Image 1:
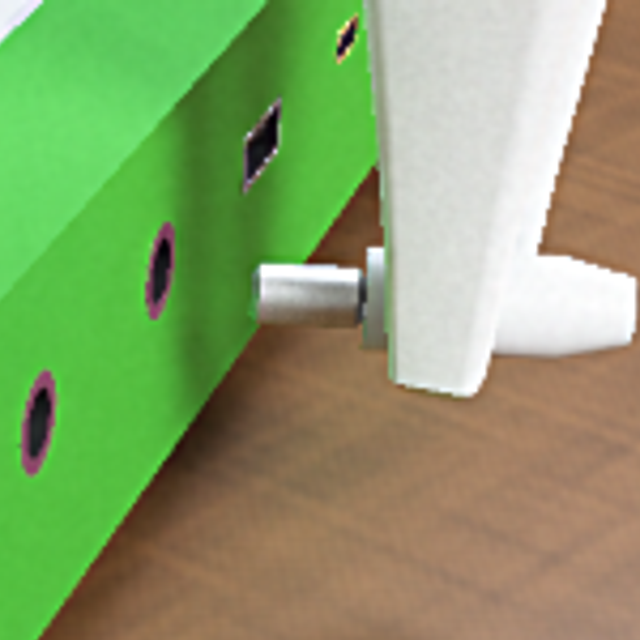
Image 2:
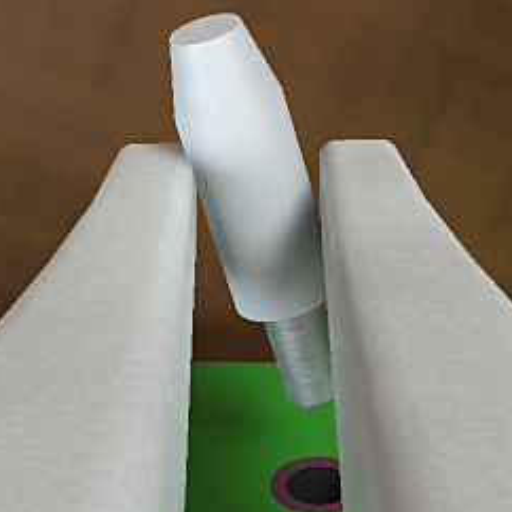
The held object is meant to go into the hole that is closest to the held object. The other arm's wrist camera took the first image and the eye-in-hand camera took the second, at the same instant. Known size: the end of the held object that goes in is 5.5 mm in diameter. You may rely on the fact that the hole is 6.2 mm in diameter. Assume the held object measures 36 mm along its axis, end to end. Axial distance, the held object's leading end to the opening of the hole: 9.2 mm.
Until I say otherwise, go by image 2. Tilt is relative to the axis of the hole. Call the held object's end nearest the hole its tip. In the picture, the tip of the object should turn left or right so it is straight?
left
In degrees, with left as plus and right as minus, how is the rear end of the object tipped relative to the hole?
+15°
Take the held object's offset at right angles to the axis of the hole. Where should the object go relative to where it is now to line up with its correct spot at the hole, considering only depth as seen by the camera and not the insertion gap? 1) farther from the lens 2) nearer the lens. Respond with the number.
2
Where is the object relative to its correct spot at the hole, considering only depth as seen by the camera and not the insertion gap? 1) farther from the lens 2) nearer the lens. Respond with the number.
1
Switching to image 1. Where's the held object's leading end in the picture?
(251, 293)
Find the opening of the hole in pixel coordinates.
(160, 271)
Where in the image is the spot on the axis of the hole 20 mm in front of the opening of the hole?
(360, 305)
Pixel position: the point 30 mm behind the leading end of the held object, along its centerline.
(563, 309)
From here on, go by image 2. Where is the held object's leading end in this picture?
(319, 395)
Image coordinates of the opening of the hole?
(319, 485)
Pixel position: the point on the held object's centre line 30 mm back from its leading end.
(226, 99)
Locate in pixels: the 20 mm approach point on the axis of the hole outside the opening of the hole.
(319, 294)
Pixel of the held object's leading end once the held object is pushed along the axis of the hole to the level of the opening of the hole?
(319, 480)
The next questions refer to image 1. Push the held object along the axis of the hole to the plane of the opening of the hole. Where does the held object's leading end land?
(160, 278)
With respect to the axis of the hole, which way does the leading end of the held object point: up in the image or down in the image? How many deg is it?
Down, 6 deg
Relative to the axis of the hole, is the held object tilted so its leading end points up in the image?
No
